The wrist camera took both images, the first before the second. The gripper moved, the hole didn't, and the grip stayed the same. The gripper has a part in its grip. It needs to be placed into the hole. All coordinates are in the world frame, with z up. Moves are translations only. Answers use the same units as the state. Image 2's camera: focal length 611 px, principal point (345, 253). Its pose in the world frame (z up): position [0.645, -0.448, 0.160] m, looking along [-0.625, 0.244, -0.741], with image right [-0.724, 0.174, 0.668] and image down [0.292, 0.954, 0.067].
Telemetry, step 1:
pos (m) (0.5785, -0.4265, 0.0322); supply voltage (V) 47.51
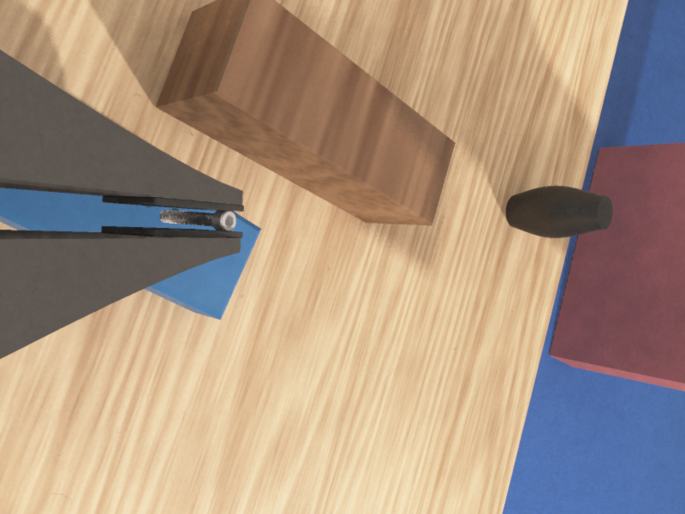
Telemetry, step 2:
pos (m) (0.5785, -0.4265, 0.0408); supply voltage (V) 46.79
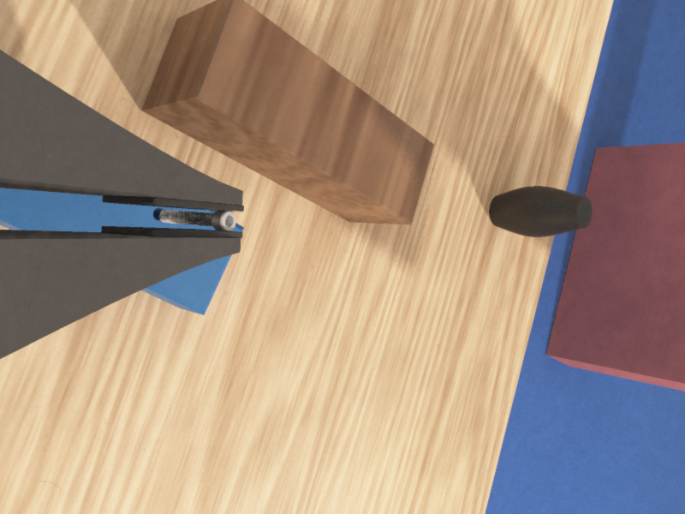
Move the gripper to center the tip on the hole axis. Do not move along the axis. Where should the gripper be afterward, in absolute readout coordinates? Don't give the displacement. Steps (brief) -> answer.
Now at (0.5785, -0.4265, 0.0408)
Move by (-0.0043, 0.0009, 0.0000)
x: 0.5785 - 0.0043 = 0.5742
y: -0.4265 + 0.0009 = -0.4256
z: 0.0408 + 0.0000 = 0.0408
Final answer: (0.5742, -0.4256, 0.0408)

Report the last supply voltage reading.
46.79 V
